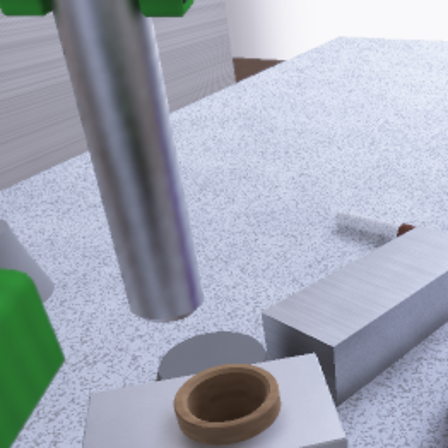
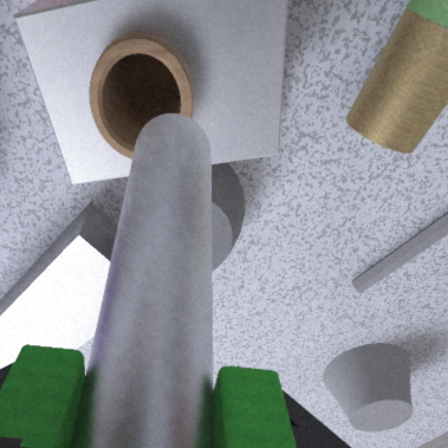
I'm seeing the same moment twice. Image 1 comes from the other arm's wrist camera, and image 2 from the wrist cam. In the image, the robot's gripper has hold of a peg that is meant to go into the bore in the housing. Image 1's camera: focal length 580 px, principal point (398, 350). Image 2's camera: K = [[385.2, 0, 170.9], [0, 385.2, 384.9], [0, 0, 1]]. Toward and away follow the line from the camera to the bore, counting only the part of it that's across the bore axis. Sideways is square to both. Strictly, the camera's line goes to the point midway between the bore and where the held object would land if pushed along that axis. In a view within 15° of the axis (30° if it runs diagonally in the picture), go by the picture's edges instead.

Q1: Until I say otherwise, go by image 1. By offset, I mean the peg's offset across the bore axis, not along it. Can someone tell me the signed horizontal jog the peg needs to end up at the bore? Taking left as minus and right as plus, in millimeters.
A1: +8.7 mm
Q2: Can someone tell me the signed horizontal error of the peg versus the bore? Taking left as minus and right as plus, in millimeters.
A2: -8.7 mm
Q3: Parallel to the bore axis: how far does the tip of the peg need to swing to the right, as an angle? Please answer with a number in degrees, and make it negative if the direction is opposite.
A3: 1.4
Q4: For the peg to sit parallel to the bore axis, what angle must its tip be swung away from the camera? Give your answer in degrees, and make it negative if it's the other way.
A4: 4.2
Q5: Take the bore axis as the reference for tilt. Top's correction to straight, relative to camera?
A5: 4.2° toward the camera.
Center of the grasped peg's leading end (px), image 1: (169, 310)
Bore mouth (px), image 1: (226, 393)
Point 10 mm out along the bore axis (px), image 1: (220, 361)
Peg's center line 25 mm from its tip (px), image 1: (145, 203)
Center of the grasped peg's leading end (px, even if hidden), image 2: (173, 152)
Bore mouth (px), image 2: (141, 105)
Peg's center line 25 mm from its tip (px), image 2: (166, 221)
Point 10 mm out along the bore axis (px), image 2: (137, 120)
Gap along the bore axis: 25.0 mm
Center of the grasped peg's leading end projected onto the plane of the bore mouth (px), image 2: (177, 111)
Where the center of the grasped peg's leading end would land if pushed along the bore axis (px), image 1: (190, 393)
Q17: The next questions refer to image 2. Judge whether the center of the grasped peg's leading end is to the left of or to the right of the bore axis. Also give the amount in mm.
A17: Right, 9.2 mm
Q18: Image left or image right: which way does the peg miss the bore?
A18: Image right
